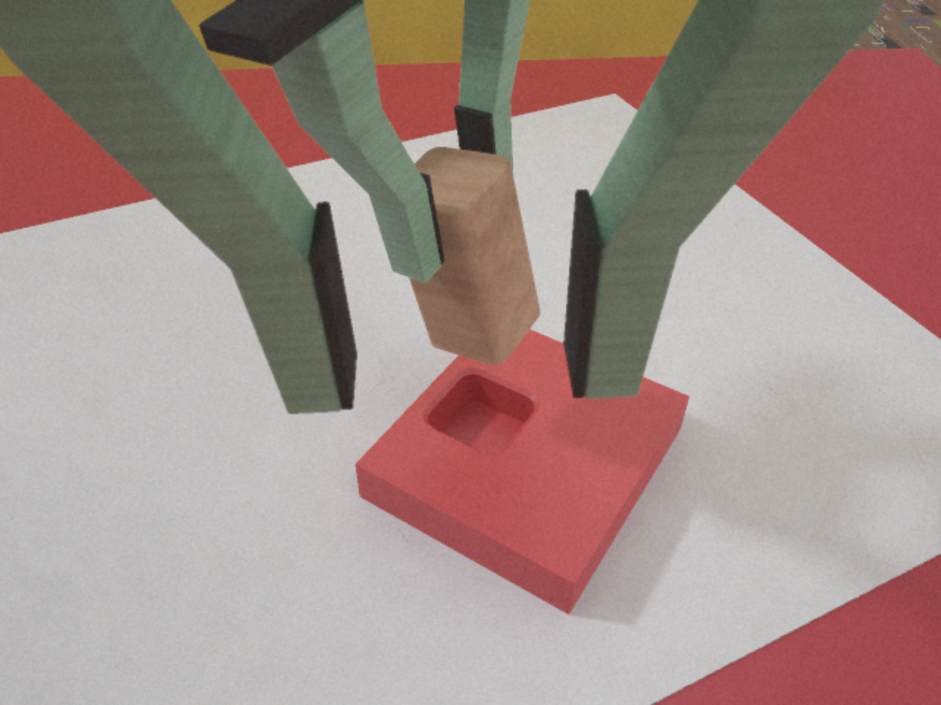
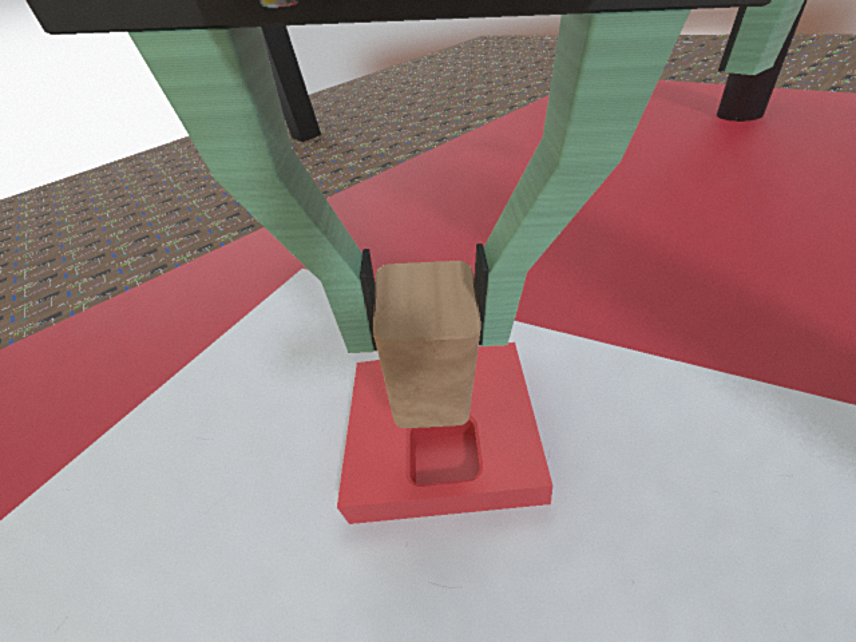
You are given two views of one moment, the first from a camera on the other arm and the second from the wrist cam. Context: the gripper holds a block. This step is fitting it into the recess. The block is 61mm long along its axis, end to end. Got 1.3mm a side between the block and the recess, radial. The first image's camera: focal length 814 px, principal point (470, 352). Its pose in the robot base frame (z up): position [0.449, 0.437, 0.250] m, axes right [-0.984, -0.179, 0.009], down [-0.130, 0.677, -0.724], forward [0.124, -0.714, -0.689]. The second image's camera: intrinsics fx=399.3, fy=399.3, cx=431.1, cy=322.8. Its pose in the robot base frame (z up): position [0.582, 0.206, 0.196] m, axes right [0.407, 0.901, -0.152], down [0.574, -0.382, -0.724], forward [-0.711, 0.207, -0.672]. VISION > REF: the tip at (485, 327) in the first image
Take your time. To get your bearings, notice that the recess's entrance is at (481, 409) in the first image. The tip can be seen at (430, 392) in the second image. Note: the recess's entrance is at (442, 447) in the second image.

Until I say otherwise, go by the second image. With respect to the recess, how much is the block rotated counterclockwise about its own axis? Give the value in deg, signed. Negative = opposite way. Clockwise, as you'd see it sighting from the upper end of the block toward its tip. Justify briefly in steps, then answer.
Across its tip, its midline runs from (395, 394) to (465, 390)
Matched to the recess, that would run from (395, 394) to (465, 390)
So it's rolled about 0°
Answer: 0
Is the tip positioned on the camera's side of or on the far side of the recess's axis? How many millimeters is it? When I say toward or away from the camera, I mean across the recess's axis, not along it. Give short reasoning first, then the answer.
The second image: tip at (430, 392), recess at (442, 447)
The first image: tip at (485, 327), recess at (481, 409)
Let g be the gap along the axis, d the offset away from the second image's camera, and s the offset to the right in the second image
s ≈ 0.7 mm
In the second image it looks 22.6 mm out along the axis: 0.51 g + 0.86 d = 22.6
In the first image it looks 28.1 mm out along the axis: 0.67 g - 0.27 d - 0.69 s = 28.1
Solving: g = 43.0 mm, d = 0.8 mm
Answer: Far side, 0.8 mm
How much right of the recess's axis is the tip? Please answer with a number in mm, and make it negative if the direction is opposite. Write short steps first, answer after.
Tip at (430, 392), recess at (442, 447)
Gap along the axis ≈ 42.8 mm
Pushed straight in, it lands at (443, 445)
Its miss has a component of 1.5 px right
Scale that way ≈ 2.04 px/mm
Offset = 1.5 / 2.04 = 0.7 mm
Answer: 0.7
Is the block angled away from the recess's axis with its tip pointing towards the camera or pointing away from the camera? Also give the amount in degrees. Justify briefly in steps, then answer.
If it were straight, the block would be seen about 38° from end-on
It's seen about 27° from end-on
Its upper end leans 38 - 27 = 11° towards the camera, so its tip points away from the camera
Answer: Away, 11°
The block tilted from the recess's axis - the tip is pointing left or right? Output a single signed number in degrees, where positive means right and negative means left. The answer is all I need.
-5
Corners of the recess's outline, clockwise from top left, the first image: (468, 366), (541, 399), (496, 456), (421, 418)
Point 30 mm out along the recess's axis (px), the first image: (483, 352)
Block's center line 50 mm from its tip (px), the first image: (453, 208)
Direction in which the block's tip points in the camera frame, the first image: [0.21, 0.70, 0.68]
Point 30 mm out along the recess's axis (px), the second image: (433, 412)
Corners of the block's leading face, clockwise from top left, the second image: (395, 364), (461, 361), (468, 424), (394, 428)
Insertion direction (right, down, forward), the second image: [0.15, 0.72, 0.67]
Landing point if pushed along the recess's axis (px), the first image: (483, 411)
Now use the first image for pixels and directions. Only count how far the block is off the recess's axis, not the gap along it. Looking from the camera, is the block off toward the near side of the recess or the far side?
Near side
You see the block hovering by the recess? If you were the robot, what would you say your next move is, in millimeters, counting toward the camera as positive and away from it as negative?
-1.1 mm
